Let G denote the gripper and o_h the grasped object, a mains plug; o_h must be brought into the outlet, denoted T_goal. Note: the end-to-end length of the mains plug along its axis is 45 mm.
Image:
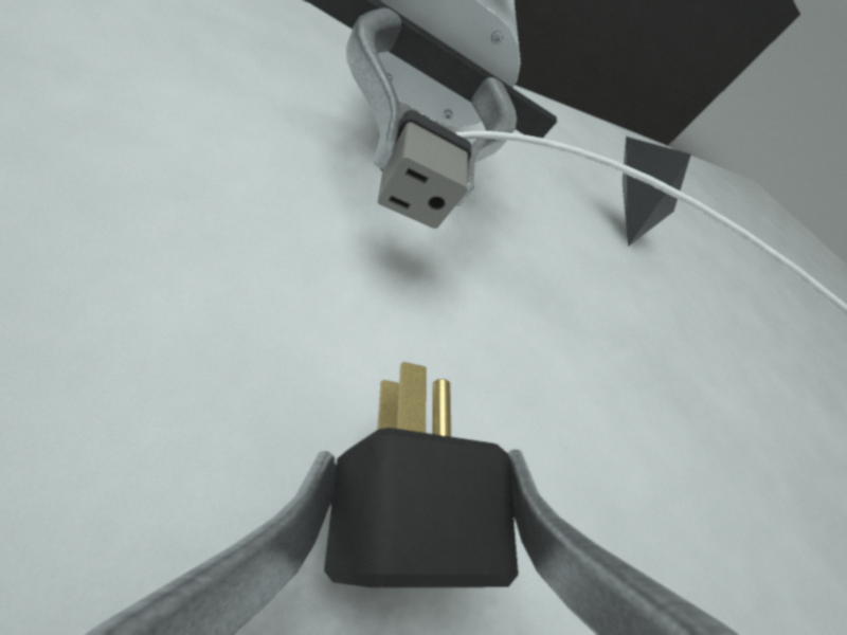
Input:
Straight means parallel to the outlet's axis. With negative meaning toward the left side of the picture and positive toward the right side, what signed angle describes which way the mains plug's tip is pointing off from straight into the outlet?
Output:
-2°

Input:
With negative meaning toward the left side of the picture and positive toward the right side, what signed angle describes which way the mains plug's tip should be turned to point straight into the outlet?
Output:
+2°

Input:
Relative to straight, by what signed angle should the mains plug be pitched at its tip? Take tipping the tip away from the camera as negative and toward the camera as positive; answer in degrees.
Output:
-4°

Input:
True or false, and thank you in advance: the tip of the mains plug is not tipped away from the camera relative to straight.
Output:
True

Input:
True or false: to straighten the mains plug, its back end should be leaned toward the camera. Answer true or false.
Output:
true

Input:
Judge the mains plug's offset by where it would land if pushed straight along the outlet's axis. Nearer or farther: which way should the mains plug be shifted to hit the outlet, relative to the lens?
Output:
Nearer

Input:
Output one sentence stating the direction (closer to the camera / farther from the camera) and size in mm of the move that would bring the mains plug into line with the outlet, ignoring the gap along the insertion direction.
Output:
Move it 2.4 mm closer to the camera.

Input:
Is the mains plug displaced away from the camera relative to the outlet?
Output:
Yes

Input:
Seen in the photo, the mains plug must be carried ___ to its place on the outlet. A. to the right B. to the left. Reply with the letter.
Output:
B
